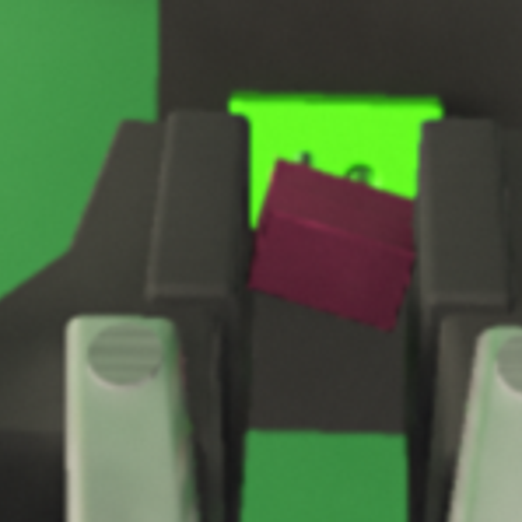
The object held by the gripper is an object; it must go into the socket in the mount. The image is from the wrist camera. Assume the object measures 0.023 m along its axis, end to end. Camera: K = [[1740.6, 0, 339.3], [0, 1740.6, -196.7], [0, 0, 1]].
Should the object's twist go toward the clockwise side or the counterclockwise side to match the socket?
counterclockwise

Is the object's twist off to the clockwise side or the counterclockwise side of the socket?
clockwise

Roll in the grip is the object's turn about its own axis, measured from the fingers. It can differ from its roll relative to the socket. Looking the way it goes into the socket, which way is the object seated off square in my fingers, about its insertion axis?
Clockwise

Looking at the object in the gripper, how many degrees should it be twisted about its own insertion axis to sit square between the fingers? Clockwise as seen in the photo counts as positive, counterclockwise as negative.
-16°

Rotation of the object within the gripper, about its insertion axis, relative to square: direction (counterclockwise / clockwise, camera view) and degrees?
clockwise, 16°

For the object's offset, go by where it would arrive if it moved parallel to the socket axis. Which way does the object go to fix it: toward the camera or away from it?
Away from the camera, 4.1 mm.
